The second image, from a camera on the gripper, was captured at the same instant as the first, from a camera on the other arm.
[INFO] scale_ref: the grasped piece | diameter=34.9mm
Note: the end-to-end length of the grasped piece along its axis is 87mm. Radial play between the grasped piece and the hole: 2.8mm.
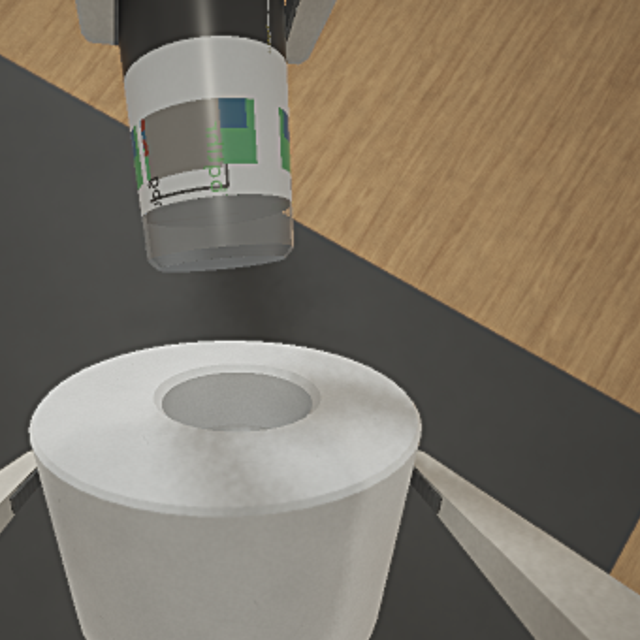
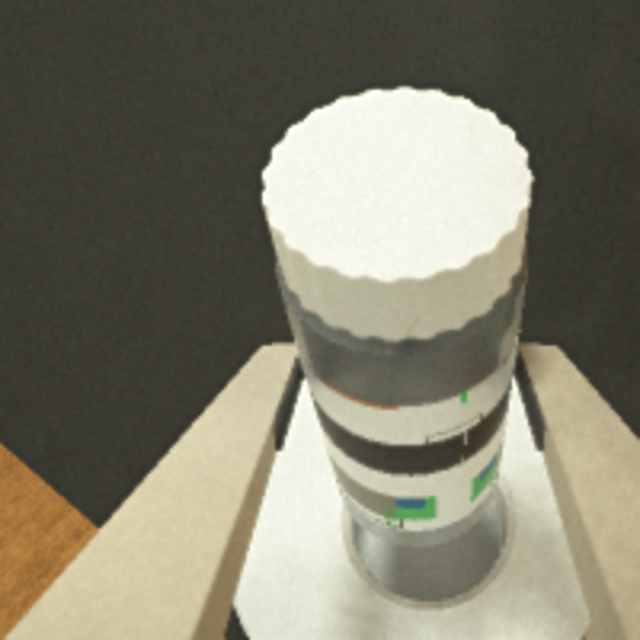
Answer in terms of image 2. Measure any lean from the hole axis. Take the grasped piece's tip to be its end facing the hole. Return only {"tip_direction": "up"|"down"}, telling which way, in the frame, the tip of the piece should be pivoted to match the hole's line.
{"tip_direction": "up"}
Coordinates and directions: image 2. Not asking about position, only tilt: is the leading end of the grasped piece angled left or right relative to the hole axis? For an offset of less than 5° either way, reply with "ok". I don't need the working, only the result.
ok
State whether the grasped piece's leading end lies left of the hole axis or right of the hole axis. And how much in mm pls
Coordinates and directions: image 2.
Left, 2.0 mm
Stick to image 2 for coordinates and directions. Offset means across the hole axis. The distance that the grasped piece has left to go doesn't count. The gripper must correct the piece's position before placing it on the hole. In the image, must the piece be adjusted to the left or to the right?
To the right
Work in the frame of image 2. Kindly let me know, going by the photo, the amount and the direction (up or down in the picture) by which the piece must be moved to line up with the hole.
Down, 5.6 mm
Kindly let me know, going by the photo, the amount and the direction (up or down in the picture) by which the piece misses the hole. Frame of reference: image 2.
Up, 5.6 mm
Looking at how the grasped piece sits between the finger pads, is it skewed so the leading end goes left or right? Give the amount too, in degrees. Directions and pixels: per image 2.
Right, 2.3°
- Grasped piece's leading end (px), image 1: (221, 264)
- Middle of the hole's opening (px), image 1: (236, 392)
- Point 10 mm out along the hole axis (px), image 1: (236, 356)
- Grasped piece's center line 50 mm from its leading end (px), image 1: (198, 5)
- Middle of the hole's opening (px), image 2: (428, 517)
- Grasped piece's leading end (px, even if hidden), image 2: (417, 471)
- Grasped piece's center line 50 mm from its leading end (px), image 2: (408, 342)
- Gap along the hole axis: 31.4 mm
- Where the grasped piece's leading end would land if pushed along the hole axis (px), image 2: (420, 495)
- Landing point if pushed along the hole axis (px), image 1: (223, 385)
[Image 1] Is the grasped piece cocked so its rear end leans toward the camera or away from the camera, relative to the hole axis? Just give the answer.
Away
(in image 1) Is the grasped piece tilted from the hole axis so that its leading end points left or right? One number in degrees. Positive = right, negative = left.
4.6
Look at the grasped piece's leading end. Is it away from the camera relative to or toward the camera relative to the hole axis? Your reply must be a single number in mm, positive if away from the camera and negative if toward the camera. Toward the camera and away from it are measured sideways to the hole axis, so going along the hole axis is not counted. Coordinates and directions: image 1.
4.8
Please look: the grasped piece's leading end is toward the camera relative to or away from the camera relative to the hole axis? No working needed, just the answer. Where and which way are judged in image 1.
Away
